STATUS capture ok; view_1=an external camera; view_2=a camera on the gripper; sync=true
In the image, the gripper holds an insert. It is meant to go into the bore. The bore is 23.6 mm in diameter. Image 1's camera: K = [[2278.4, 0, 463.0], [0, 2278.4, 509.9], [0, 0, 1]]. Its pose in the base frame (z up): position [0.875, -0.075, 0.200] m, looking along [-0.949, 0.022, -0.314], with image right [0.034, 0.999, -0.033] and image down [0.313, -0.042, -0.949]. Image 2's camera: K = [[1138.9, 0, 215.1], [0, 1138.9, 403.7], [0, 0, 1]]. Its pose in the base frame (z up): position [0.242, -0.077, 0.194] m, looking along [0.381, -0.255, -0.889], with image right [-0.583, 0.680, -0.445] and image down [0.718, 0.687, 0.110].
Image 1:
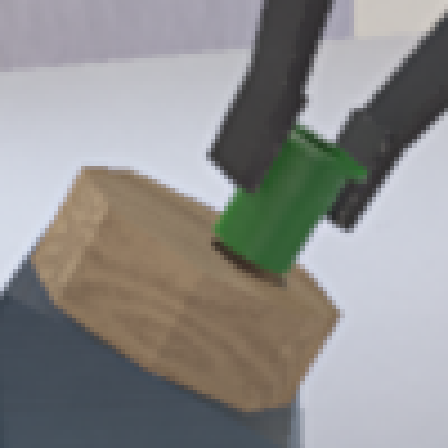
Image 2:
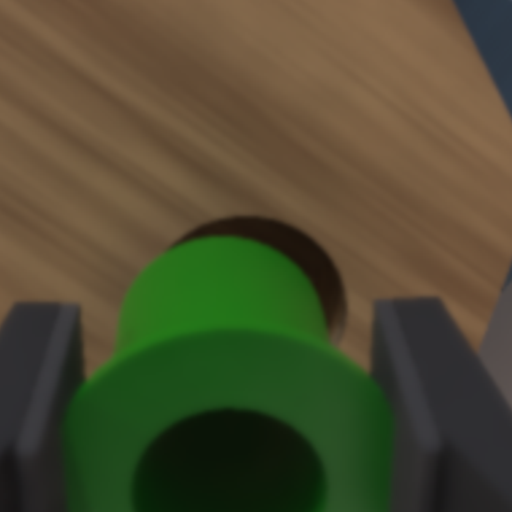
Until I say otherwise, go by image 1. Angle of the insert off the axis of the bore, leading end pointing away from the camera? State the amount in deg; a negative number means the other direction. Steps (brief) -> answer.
If it were straight, the insert would be seen about 78° from end-on
It's seen about 79° from end-on
Its tail end leans 79 - 78 = 1° farther from the camera, so its leading end points closer to the camera
So: -1
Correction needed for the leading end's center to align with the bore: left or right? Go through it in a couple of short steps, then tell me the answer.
Leading end at (250, 250), bore at (249, 264)
Gap along the axis ≈ 3.7 mm
Pushed straight in, it lands at (243, 263)
Its miss has a component of 5.7 px left
Scale that way ≈ 3.84 px/mm
Offset = 5.7 / 3.84 = 1.5 mm
So: Right
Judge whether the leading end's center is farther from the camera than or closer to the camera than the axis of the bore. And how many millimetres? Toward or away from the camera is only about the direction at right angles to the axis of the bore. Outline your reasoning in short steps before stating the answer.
Image 1: leading end at (250, 250), bore at (249, 264)
Image 2: leading end at (221, 335), bore at (245, 313)
Let g be the gap along the axis, d the offset away from image 1's camera, and s the offset to the right in image 1
s ≈ -1.5 mm
In image 1 it looks 3.1 mm out along the axis: 0.98 g + 0.21 d = 3.1
In image 2 it looks 2.3 mm out along the axis: 0.4 g - 0.68 d + 0.62 s = 2.3
Solving: g = 3.7 mm, d = -2.6 mm
So: Closer, 2.6 mm
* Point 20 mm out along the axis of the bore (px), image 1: (287, 199)
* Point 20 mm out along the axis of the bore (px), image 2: (249, 392)
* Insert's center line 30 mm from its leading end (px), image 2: (228, 473)
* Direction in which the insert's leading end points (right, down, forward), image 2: [-0.02, -0.47, 0.88]
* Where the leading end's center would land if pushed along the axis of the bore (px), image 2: (221, 322)
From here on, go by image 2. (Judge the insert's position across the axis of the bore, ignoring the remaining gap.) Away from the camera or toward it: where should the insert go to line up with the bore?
Toward it
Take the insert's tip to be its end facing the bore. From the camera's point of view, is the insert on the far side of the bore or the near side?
The far side
